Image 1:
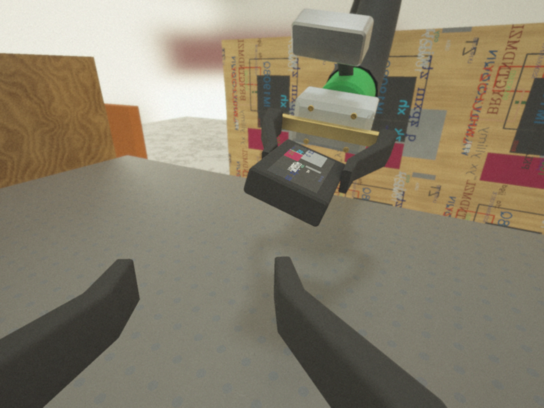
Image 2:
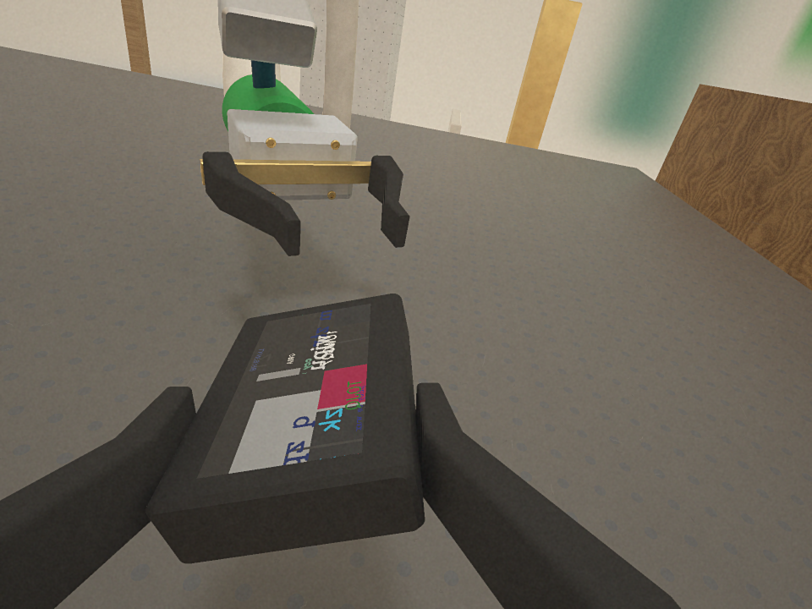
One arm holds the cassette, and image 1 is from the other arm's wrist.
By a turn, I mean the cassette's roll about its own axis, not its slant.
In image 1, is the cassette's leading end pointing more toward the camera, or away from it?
toward
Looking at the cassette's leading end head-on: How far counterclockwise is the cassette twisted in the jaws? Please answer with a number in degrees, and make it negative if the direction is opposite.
-11
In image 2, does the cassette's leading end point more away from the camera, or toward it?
away
